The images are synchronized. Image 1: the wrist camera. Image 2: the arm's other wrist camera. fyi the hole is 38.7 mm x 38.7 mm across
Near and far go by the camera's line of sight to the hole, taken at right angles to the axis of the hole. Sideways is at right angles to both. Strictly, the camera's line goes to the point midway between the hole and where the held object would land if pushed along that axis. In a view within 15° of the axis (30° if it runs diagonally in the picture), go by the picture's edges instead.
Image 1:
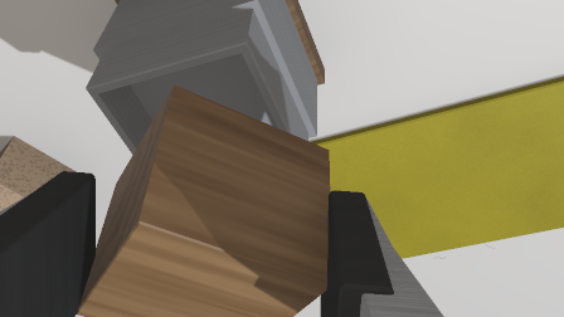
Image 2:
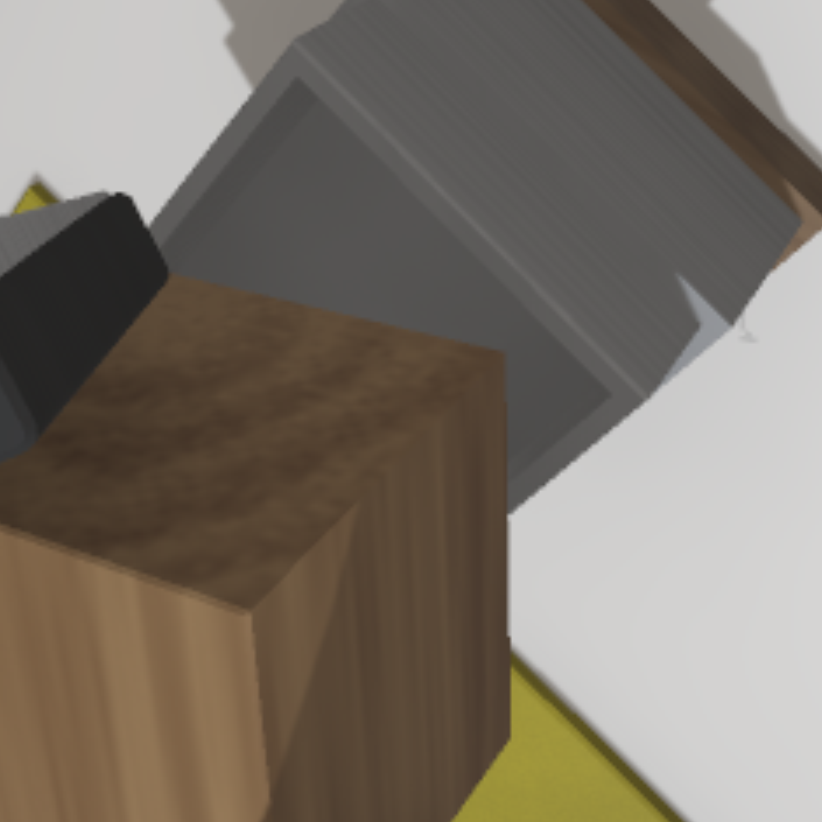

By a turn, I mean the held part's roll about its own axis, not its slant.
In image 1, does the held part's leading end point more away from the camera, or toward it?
Away
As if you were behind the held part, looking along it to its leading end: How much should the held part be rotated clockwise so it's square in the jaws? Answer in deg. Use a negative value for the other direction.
-28
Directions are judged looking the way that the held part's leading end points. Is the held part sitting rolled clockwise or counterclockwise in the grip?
Clockwise
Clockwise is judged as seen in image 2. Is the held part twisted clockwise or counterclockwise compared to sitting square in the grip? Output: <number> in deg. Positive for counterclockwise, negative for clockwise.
-28
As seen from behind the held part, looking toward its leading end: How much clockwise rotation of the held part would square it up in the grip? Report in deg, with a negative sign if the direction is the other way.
-28
